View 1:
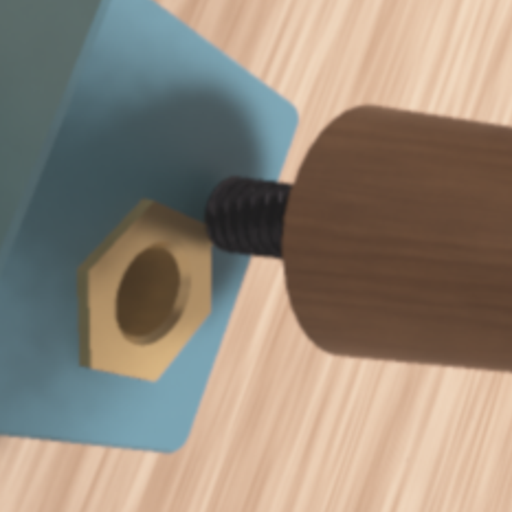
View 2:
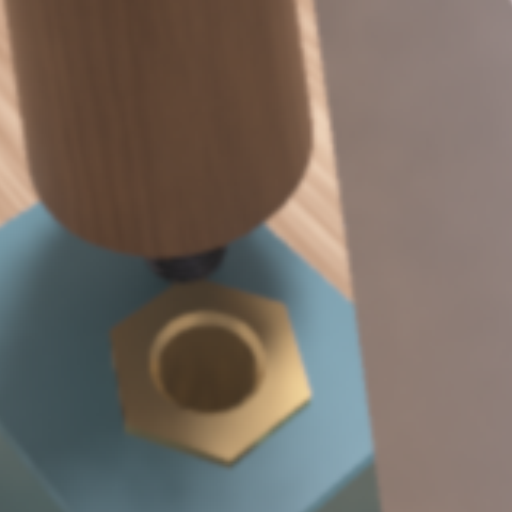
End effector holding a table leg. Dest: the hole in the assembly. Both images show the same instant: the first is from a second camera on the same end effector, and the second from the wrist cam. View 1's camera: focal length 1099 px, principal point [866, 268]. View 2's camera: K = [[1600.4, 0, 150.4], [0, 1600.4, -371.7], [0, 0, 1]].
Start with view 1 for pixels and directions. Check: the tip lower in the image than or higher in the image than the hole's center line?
Higher
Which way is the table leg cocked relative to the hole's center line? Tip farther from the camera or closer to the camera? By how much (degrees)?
Farther, 4°
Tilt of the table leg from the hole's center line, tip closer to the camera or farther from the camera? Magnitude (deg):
Farther, 4°
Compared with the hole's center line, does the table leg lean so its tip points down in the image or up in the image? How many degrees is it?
Down, 4°
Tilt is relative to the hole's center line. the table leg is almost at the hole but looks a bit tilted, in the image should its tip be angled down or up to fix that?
its tip should be angled up.
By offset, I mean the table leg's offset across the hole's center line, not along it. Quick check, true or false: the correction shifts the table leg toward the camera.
True
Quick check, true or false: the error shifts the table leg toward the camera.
False
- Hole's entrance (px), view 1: [155, 293]
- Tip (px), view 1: [230, 214]
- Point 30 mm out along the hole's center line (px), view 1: [399, 345]
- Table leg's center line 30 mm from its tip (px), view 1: [453, 242]
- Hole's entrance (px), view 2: [208, 362]
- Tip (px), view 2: [185, 250]
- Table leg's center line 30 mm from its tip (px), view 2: [158, 58]
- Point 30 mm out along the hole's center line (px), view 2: [213, 162]
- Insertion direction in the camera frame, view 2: [0.00, 0.88, 0.48]
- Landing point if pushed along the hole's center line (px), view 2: [185, 254]
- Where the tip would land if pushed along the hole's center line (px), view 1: [225, 213]
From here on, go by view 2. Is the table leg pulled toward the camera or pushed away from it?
pushed
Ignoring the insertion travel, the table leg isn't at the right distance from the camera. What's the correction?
Bring it closer to the camera.
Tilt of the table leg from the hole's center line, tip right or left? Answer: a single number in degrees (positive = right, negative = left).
6
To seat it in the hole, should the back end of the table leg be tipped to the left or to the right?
right
